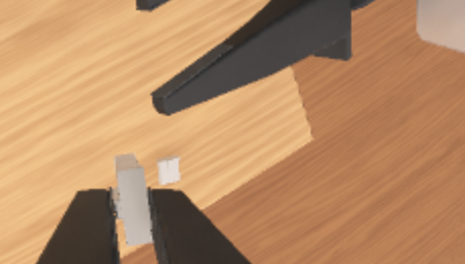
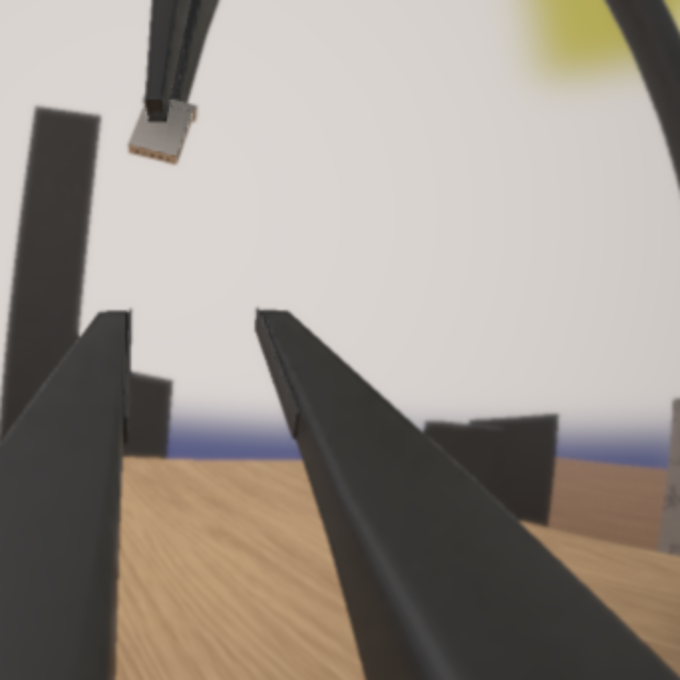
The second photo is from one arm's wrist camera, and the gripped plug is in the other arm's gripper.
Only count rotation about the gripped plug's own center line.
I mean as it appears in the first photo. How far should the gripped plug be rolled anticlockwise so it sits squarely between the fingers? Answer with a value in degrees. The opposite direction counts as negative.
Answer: -9
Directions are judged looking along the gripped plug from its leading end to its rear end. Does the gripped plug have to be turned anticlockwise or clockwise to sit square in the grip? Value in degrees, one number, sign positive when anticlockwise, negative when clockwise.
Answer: 9
